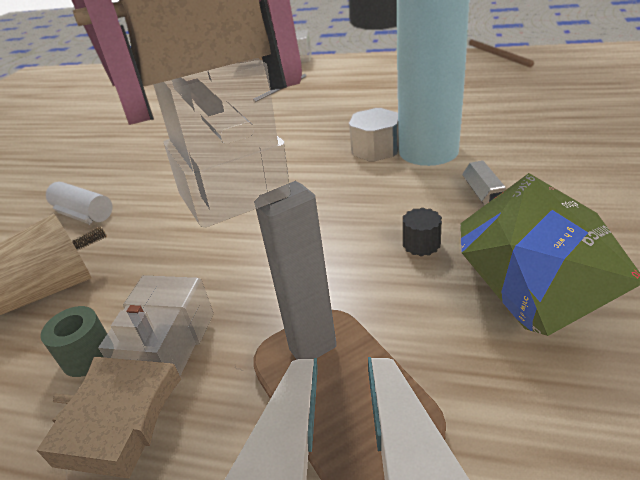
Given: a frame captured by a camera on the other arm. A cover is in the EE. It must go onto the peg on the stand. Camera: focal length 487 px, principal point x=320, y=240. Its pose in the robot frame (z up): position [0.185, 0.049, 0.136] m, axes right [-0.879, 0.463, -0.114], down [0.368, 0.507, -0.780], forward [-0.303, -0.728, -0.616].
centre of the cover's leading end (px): x=233, y=193
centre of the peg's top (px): x=283, y=192
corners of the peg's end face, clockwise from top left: x=259, y=194, x=295, y=180, x=307, y=190, x=270, y=205
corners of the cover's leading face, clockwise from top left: x=177, y=191, x=260, y=163, x=292, y=195, x=202, y=229
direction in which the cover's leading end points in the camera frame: [0.07, 0.77, 0.63]
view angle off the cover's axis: 57.4°
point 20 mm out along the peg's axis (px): x=269, y=120
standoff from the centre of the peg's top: 1.7 mm
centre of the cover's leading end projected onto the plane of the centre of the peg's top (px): x=235, y=199

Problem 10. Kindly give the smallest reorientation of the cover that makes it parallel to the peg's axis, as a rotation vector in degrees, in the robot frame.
[2, 2, 0]

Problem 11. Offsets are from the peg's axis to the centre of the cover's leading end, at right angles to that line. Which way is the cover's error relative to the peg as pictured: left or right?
Left

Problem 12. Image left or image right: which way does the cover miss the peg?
Image left

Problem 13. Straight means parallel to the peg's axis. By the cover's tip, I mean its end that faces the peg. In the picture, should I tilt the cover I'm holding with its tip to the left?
No

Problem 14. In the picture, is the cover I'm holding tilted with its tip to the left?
Yes

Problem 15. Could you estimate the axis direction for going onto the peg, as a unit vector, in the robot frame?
[0.00, 0.00, -1.00]

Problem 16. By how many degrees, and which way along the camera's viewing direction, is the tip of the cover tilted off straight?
1.7° away from the camera

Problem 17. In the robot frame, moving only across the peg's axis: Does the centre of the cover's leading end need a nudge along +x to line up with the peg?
no

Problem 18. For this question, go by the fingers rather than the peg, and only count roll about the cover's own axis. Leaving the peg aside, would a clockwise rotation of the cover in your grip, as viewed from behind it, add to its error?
No

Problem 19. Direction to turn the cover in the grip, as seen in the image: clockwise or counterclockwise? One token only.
clockwise

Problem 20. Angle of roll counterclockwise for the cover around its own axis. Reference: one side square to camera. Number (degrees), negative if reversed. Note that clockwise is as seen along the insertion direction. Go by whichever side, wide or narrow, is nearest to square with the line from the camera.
15.1

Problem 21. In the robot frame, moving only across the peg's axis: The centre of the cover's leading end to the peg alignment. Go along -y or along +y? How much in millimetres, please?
+y, 5.0 mm
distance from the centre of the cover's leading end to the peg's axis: 12.6 mm
